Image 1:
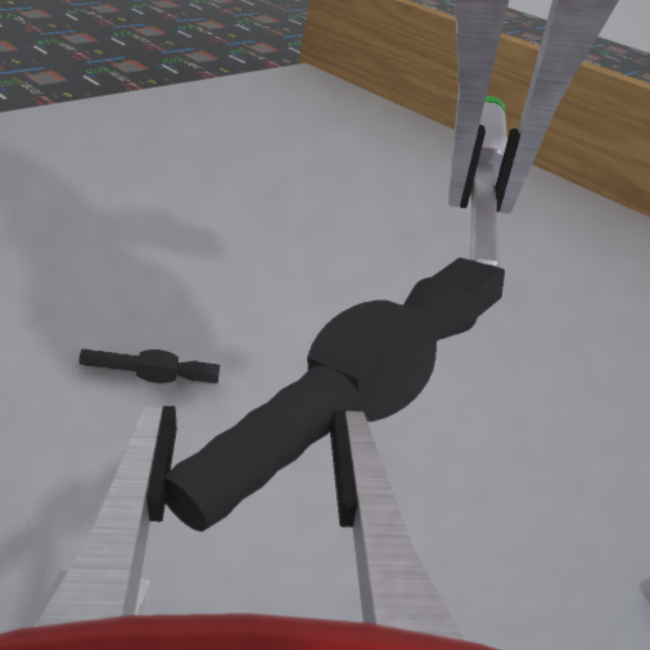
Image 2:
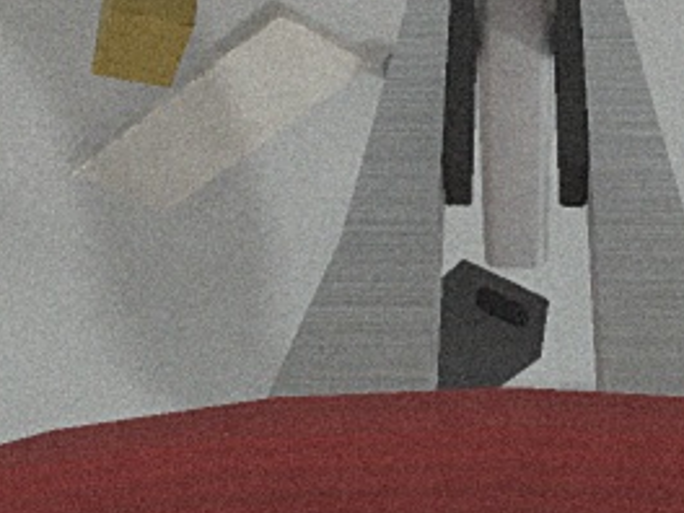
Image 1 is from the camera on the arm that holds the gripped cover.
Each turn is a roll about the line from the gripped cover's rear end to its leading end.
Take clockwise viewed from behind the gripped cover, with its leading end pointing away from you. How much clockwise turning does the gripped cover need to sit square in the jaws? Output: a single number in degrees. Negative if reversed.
9.2
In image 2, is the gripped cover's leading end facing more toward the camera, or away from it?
toward
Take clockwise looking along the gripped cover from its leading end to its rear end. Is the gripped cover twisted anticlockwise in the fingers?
no
